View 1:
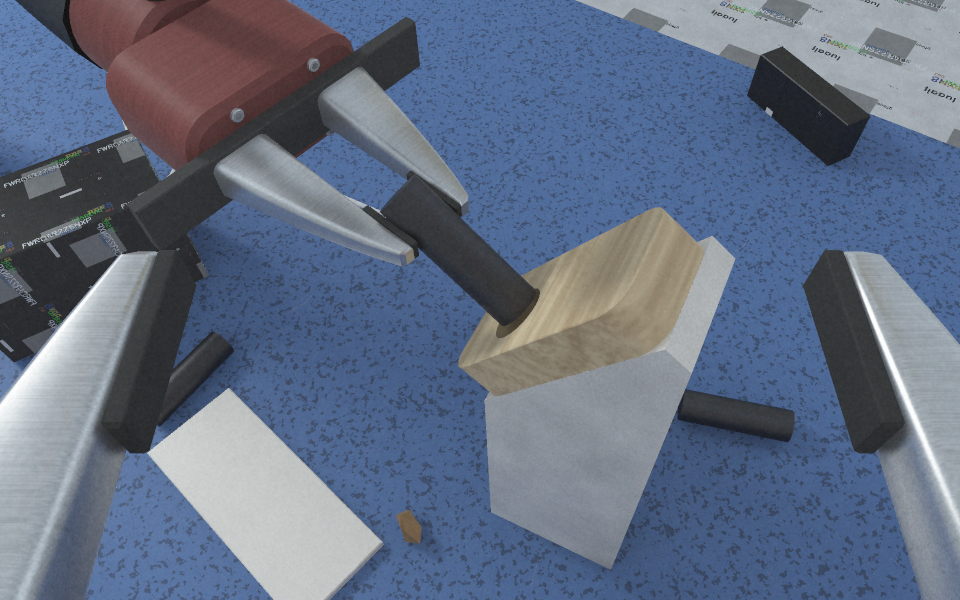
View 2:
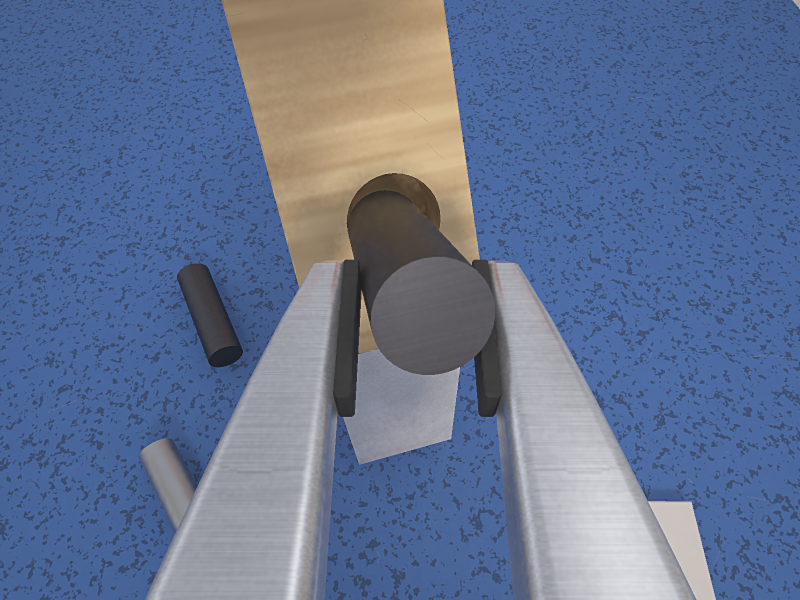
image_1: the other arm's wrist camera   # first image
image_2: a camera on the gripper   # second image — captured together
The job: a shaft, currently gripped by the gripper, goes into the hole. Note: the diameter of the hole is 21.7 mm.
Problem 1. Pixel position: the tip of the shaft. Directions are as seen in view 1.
[518, 307]
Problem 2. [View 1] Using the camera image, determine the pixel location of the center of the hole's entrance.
[517, 313]
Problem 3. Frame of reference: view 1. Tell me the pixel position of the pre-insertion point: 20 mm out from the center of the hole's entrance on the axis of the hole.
[474, 275]
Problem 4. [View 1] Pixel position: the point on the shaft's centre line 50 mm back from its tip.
[411, 205]
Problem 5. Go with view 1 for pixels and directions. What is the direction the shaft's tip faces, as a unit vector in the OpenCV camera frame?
[0.71, 0.66, 0.25]
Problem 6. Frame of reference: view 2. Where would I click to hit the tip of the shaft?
[385, 227]
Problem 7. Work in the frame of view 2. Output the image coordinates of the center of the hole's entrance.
[394, 221]
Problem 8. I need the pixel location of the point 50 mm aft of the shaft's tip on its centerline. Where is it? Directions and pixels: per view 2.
[425, 302]
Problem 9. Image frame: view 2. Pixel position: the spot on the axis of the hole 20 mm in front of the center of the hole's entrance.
[412, 242]
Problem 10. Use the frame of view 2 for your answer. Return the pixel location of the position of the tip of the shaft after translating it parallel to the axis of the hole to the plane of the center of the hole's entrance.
[384, 227]
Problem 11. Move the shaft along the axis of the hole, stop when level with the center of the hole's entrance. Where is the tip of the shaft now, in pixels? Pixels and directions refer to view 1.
[519, 308]
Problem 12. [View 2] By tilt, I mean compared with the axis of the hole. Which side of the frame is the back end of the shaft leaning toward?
Left
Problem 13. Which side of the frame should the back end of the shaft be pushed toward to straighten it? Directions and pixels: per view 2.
Right
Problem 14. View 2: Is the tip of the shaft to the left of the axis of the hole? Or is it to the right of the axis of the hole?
Left
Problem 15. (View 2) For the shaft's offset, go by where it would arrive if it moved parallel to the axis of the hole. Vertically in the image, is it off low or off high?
Low
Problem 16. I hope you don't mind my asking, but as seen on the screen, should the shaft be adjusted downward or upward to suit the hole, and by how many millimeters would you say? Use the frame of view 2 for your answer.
Upward, 1 mm
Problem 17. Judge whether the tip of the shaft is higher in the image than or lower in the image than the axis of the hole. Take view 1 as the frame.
Higher
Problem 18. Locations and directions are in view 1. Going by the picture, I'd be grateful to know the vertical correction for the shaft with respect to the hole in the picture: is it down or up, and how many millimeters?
Down, 2 mm
